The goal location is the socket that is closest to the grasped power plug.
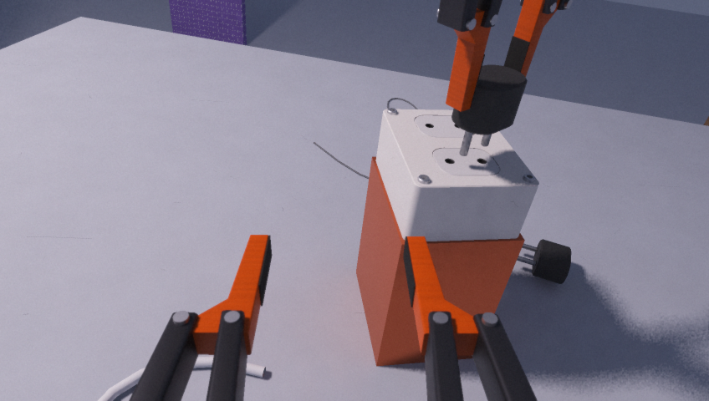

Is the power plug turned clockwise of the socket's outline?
No.
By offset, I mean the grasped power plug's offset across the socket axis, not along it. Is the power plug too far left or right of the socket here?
right
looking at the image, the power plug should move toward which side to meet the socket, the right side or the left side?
the left side
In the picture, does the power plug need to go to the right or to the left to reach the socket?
It needs to go to the left.
